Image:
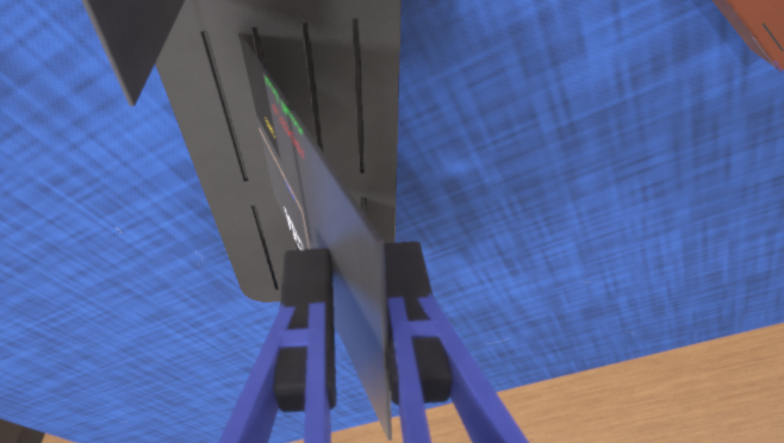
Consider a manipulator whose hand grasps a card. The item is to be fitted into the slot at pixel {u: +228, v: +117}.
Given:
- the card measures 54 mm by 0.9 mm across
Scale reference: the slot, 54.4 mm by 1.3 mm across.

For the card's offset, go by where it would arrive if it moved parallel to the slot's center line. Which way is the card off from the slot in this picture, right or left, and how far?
Right, 9 mm
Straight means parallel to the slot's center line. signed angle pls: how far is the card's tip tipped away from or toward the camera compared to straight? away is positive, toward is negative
+13°
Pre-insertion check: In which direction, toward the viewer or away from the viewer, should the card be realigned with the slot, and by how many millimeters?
Away from the viewer, 3 mm
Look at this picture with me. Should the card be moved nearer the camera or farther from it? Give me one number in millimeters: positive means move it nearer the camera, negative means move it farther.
-3 mm
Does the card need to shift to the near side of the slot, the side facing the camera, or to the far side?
far
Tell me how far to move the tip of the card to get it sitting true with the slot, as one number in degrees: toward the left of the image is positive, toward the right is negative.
-16°
